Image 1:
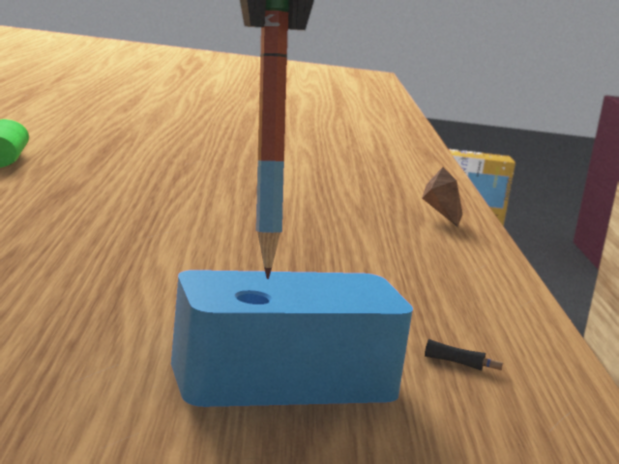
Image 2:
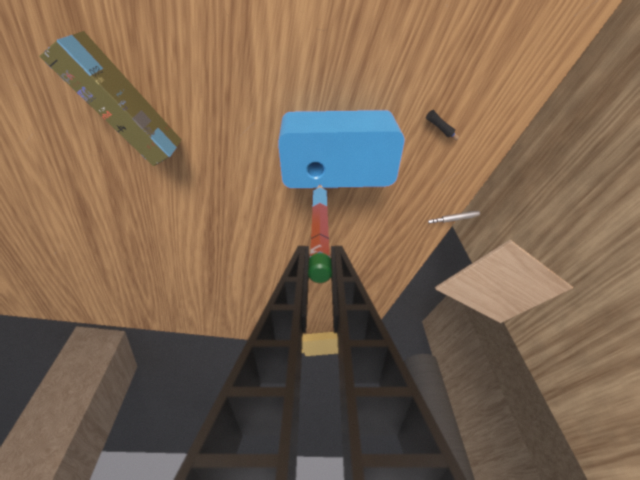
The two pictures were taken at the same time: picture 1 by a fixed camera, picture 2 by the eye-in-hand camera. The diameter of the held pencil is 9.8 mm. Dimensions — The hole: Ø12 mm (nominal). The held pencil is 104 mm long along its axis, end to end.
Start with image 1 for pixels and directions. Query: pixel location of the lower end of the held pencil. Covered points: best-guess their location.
[267, 278]
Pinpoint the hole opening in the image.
[253, 297]
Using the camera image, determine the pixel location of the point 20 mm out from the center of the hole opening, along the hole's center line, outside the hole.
[259, 245]
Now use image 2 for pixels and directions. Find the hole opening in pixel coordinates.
[315, 170]
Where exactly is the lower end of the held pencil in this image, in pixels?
[319, 185]
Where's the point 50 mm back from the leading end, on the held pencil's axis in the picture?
[319, 216]
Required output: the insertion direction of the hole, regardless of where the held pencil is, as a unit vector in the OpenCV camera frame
[-0.03, -0.69, 0.72]
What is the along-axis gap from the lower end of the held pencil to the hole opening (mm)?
9.6 mm
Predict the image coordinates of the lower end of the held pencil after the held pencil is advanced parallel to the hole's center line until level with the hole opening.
[319, 177]
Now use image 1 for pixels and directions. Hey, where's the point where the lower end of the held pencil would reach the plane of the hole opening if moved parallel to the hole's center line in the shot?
[264, 303]
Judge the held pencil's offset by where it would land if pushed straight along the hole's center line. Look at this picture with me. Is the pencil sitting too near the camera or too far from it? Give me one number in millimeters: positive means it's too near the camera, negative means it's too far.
+5.2 mm
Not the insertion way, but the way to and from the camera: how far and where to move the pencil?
5.2 mm farther from the camera
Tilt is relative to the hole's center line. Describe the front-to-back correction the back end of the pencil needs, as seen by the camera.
Leaning toward the camera
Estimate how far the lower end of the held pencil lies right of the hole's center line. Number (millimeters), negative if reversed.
4.4
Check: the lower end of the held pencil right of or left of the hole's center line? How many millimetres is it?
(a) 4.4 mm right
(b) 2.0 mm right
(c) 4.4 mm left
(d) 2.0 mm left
a
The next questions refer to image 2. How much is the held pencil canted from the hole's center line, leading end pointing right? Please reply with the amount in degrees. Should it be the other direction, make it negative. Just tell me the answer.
1
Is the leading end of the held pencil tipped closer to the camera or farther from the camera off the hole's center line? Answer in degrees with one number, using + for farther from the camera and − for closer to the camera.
13
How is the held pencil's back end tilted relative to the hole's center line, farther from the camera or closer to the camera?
Closer
